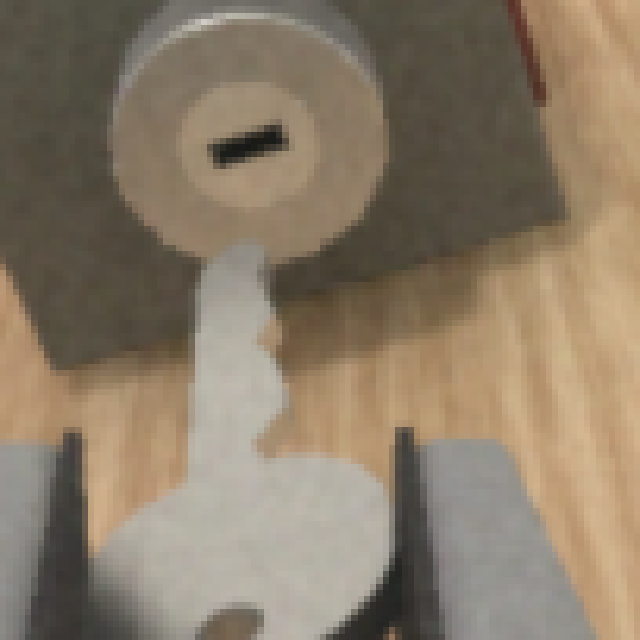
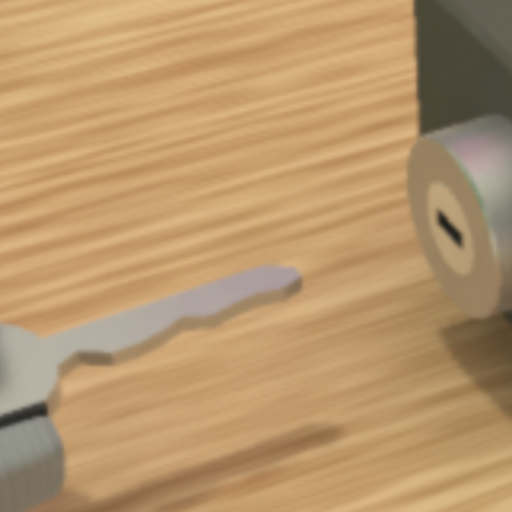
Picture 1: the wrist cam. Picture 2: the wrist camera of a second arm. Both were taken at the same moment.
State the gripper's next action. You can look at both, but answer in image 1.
It's lined up and straight, so guide it straight in.
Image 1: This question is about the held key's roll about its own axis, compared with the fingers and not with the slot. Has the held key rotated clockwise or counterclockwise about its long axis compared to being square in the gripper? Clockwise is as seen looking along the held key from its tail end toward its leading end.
Counterclockwise
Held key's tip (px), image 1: (245, 254)
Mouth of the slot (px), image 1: (248, 145)
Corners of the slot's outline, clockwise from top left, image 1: (206, 144), (281, 121), (290, 146), (216, 170)
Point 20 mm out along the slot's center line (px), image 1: (246, 243)
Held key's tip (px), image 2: (298, 278)
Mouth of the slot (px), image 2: (450, 228)
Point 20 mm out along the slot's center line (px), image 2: (311, 274)
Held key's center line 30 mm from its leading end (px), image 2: (72, 354)
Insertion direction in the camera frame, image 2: [0.84, -0.34, 0.42]
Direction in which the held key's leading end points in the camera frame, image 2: [0.84, -0.34, 0.42]
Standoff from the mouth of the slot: 22 mm
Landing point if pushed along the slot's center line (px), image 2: (449, 228)
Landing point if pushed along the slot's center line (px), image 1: (247, 146)
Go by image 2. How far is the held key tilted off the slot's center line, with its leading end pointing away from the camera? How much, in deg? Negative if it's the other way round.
0
